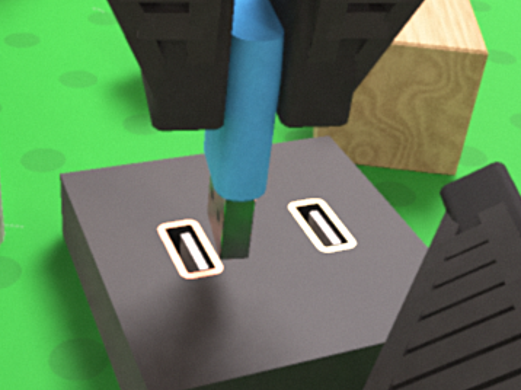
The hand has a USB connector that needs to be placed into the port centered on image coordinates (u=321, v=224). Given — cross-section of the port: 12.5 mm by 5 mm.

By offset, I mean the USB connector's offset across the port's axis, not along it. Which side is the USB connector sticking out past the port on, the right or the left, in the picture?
left
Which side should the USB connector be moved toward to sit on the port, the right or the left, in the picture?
right
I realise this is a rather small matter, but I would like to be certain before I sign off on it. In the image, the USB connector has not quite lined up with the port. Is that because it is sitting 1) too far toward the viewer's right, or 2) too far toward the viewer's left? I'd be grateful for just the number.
2
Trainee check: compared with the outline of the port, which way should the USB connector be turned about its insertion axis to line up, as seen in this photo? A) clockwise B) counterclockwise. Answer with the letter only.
B
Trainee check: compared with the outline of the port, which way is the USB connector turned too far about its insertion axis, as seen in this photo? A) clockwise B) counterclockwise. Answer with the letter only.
A
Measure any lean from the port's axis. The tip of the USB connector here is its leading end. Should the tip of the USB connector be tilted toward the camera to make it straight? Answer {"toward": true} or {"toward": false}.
{"toward": true}
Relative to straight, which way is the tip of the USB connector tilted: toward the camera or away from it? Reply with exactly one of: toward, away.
away
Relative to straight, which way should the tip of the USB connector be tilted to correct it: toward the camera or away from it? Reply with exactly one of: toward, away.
toward
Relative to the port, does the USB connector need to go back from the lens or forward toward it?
Back from the lens, 16.9 mm.
